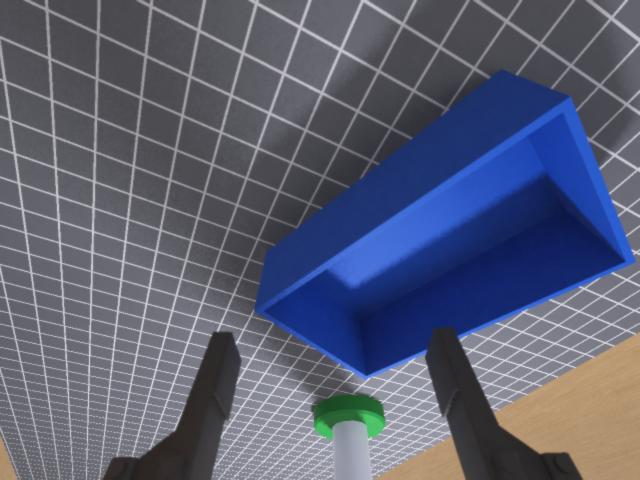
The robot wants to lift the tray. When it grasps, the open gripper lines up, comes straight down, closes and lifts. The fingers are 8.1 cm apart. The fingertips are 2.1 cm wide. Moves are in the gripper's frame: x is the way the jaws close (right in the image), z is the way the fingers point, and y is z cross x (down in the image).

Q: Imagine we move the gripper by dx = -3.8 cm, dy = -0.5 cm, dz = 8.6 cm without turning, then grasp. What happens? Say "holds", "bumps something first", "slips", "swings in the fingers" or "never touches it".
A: bumps something first

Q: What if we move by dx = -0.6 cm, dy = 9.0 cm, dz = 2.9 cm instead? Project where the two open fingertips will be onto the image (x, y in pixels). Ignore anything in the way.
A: [263, 385] and [383, 383]

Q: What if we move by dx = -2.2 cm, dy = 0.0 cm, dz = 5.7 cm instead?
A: [219, 259] and [361, 255]

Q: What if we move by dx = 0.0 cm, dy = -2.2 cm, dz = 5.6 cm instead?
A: [251, 227] and [406, 223]

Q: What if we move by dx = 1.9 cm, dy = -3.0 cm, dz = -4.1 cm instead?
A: [253, 415] and [566, 411]

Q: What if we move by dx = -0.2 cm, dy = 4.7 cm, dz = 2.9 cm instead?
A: [259, 348] and [397, 346]

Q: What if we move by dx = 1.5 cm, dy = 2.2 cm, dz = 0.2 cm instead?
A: [279, 368] and [451, 365]

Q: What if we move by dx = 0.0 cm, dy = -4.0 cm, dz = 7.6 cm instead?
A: [251, 178] and [403, 173]

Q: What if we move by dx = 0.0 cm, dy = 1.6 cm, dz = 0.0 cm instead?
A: [244, 367] and [422, 364]
